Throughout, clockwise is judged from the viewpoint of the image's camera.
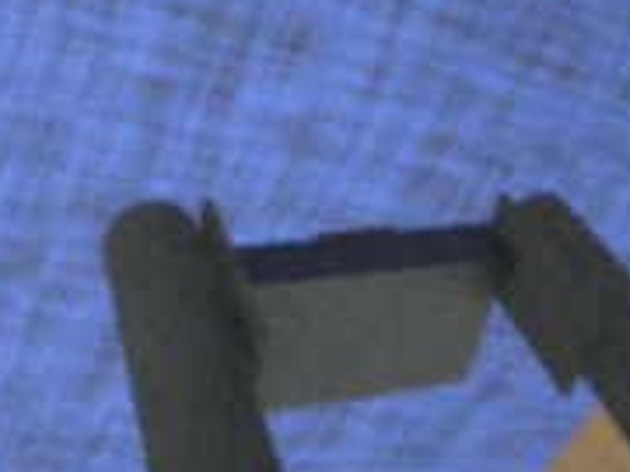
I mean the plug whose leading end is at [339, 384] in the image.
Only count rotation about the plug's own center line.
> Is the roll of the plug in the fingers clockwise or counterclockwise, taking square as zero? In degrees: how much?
counterclockwise, 5.7°
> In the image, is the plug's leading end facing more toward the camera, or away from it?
away
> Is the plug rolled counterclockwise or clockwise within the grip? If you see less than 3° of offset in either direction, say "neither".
counterclockwise
